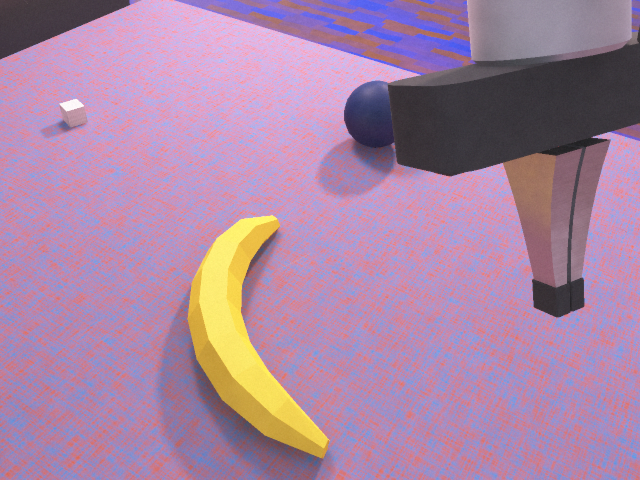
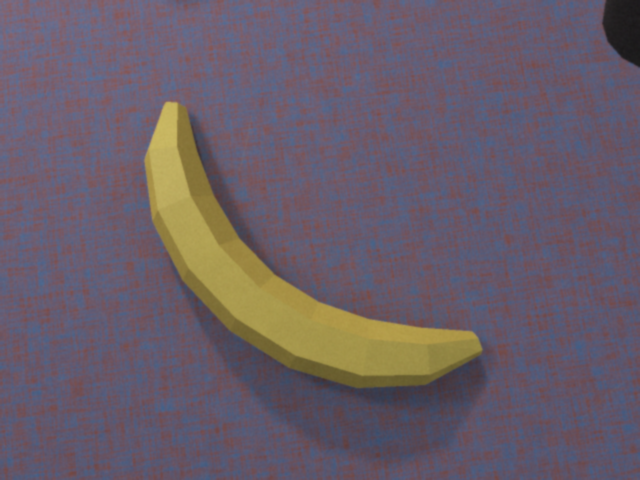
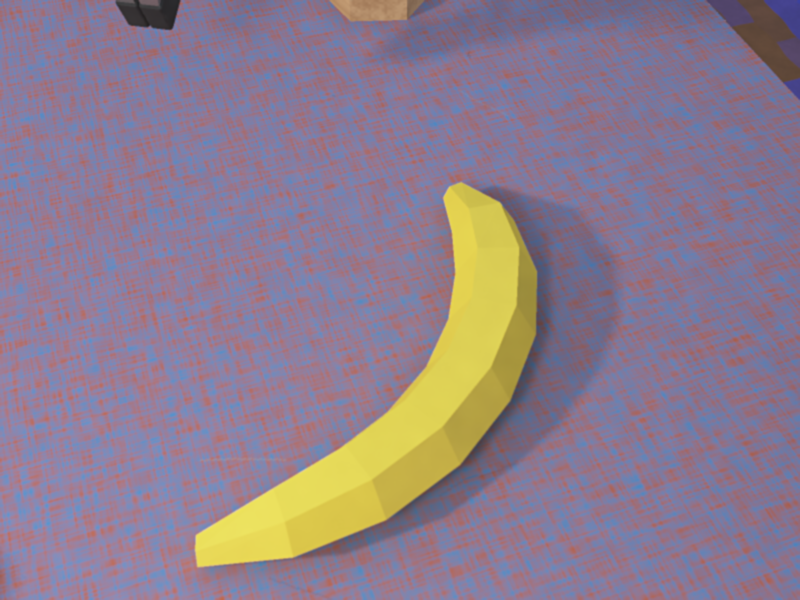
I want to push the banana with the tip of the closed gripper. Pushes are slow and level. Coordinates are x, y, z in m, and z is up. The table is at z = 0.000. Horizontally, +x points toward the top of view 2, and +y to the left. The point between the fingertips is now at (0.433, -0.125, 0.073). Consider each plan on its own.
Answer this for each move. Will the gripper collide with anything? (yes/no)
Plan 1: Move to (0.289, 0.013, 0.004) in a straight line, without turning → yes
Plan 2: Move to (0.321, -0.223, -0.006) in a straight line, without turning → yes
